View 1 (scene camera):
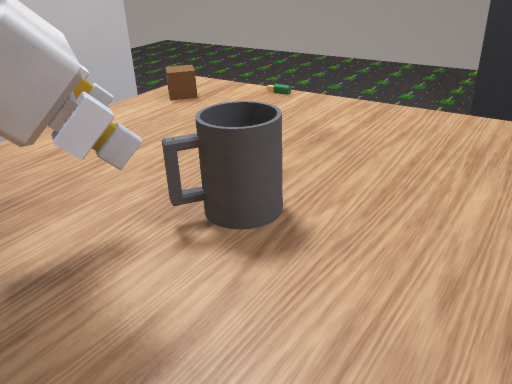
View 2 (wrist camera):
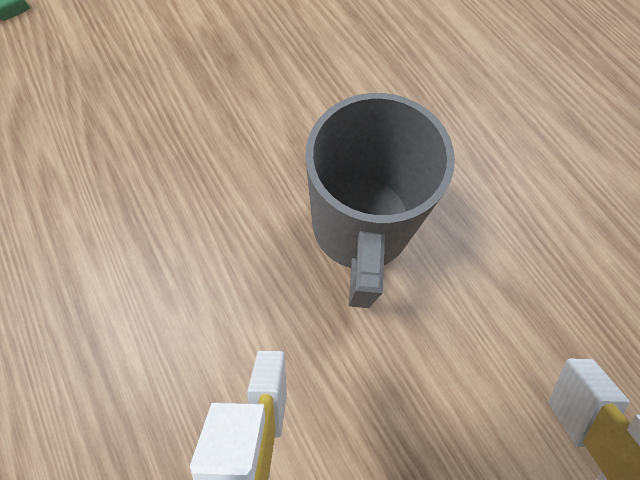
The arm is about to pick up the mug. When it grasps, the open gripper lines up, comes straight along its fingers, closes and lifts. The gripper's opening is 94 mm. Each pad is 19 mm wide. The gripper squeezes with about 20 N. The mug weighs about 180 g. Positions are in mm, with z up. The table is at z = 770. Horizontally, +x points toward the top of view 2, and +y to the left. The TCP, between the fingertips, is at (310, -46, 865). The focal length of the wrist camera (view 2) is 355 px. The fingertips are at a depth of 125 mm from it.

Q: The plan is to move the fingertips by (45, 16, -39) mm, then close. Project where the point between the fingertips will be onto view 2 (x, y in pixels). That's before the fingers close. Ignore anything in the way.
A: (359, 275)

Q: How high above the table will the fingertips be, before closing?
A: 56 mm

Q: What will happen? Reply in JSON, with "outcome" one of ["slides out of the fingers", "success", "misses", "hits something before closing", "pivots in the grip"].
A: {"outcome": "success"}

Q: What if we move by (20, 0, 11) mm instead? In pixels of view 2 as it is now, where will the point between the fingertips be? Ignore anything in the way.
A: (422, 316)

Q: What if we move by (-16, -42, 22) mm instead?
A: (596, 444)

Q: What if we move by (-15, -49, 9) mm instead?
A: (589, 432)

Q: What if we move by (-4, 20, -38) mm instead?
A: (354, 383)

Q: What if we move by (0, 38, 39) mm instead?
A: (305, 386)

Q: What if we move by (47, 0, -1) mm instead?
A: (409, 250)

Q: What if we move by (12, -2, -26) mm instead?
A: (405, 345)
